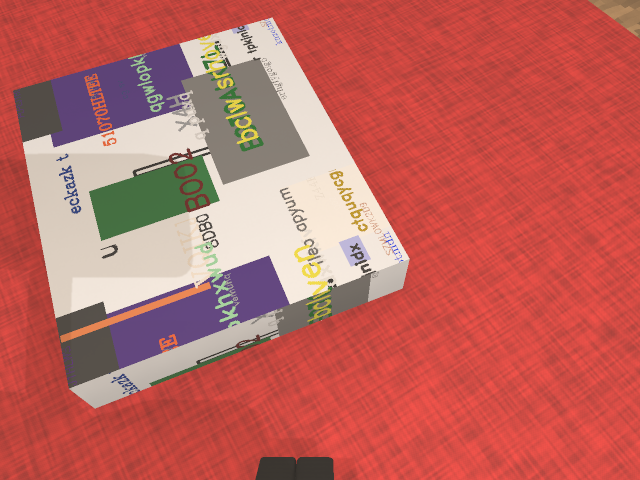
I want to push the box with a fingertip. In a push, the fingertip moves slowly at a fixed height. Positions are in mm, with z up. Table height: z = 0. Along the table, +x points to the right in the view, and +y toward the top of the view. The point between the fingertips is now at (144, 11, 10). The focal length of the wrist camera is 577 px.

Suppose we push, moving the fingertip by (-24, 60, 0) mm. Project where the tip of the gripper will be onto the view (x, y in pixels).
(229, 286)

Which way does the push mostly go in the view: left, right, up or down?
up

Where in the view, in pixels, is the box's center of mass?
(196, 183)

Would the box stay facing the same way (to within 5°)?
Yes

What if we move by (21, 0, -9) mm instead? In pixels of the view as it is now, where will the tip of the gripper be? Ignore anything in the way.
(366, 475)

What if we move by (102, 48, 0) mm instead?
(608, 315)
